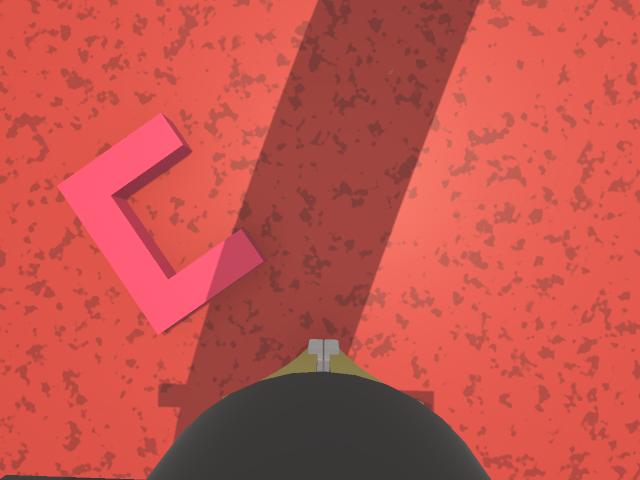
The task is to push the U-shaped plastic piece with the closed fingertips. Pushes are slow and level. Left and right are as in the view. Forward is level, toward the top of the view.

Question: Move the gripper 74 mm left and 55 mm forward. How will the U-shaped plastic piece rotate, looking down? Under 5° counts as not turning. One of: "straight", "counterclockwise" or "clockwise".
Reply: straight
